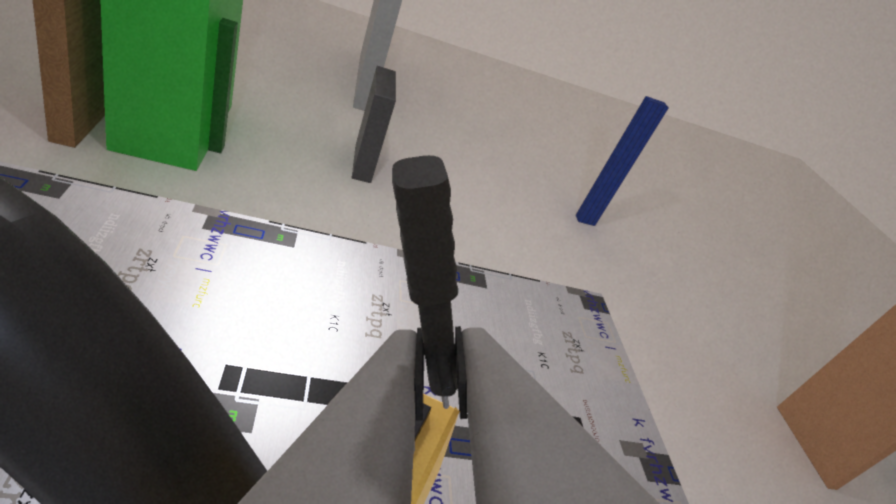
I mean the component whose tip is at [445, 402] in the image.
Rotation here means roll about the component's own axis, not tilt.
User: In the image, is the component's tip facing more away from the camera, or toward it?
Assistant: away
